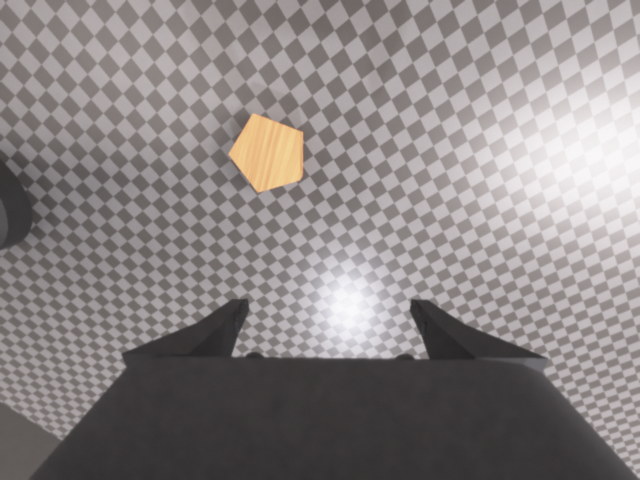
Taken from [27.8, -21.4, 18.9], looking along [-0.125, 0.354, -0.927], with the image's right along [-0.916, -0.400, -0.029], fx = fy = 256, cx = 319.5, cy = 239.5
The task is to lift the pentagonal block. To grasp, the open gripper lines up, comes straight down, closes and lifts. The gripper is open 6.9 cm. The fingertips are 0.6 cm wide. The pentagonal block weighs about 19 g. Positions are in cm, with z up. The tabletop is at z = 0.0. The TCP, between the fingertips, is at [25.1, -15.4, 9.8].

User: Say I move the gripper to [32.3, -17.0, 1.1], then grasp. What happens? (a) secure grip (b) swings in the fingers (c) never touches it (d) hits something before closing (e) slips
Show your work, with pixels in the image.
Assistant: Open fingertips: [192, 173] and [291, 171]
Their height above the table: 1.1 cm
Way in: a finger hits the pentagonal block at [290, 178].
Answer: d
